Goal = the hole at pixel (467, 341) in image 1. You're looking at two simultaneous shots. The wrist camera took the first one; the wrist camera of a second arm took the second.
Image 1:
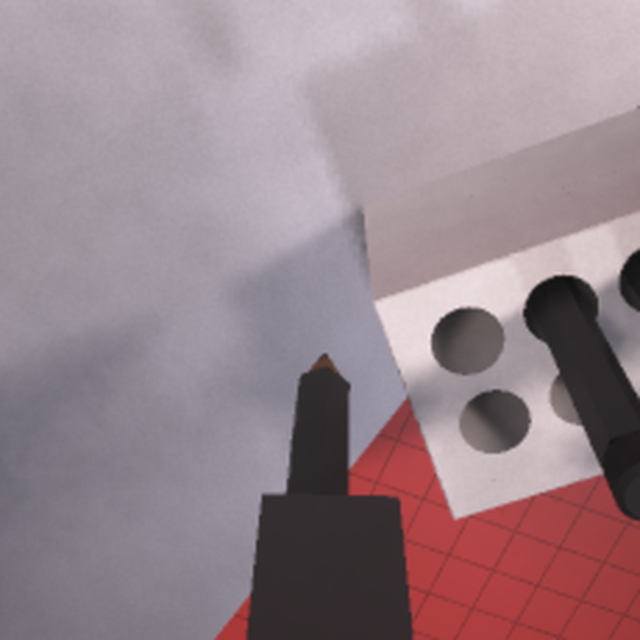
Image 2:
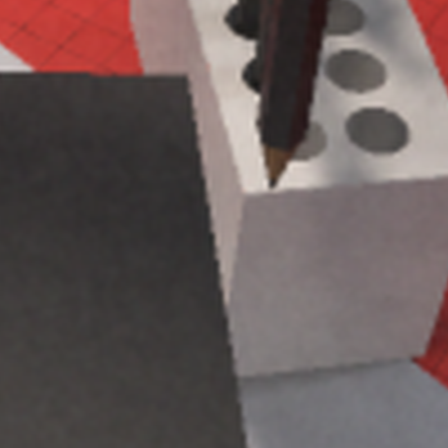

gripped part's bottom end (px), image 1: [324, 355]
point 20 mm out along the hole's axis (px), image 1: [481, 391]
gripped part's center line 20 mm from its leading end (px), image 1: [321, 409]
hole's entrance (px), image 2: [293, 137]
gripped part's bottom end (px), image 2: [272, 188]
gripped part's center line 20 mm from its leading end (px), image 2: [285, 105]
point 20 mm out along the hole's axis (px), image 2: [307, 58]
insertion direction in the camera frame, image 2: [-0.03, 0.66, 0.75]
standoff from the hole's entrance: 11 mm
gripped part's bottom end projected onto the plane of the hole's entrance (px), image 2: [264, 231]
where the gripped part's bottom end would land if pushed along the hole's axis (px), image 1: [325, 329]
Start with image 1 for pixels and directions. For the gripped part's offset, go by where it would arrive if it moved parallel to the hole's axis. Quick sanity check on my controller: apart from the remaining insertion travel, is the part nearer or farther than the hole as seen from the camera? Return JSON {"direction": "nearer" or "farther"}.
{"direction": "nearer"}
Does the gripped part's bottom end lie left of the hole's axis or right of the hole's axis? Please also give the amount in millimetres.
left, 24 mm
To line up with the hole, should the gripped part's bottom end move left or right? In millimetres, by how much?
right, 24 mm
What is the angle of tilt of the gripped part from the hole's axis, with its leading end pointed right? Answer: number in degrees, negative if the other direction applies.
1
